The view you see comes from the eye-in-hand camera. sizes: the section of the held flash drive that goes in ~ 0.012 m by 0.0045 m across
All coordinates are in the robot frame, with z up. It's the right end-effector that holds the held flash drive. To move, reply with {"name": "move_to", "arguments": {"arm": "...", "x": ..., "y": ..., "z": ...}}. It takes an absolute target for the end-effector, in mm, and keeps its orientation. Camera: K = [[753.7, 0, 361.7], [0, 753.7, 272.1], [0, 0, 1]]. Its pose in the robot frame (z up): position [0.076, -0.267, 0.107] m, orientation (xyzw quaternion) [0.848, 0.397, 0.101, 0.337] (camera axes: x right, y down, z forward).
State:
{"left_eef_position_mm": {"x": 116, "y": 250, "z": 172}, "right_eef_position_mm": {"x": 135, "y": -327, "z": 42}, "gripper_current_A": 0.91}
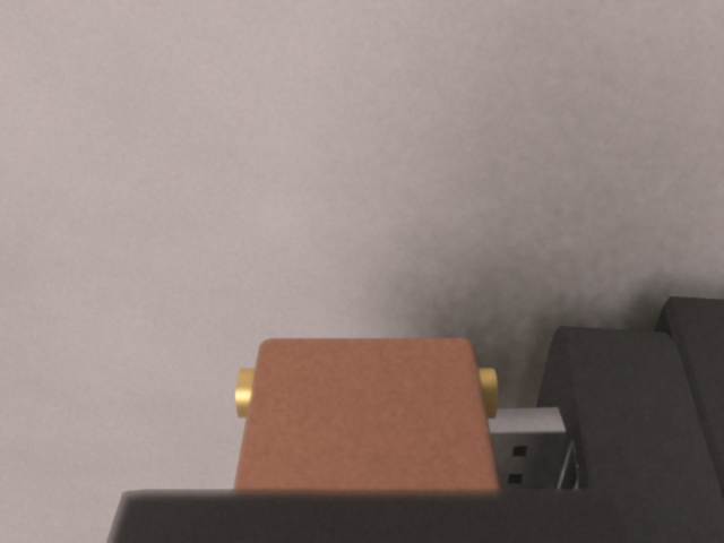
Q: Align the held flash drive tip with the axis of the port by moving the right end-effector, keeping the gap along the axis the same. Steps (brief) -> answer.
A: Now at {"x": 135, "y": -327, "z": 42}
Move by {"x": 3, "y": -2, "z": 3}
x: 135 + 3 = 138
y: -327 - 2 = -329
z: 42 + 3 = 45
Answer: {"name": "move_to", "arguments": {"arm": "right", "x": 138, "y": -329, "z": 45}}

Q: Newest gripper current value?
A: 0.91 A
